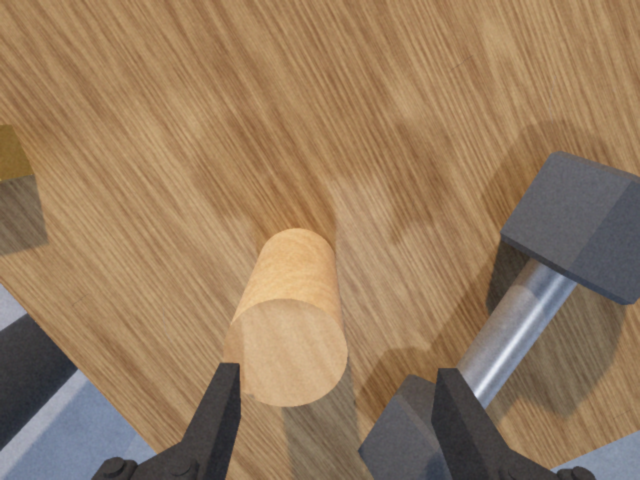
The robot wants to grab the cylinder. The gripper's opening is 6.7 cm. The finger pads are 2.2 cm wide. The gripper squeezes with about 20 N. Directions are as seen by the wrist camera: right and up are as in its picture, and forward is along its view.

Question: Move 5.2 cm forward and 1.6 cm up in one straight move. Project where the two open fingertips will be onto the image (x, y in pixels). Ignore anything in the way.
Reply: (261, 315) and (402, 319)

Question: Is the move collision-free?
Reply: No

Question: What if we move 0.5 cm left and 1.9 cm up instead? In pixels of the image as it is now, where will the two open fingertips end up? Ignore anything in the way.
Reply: (224, 334) and (418, 339)

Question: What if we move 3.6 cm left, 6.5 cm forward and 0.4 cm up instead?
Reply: (194, 335) and (326, 338)
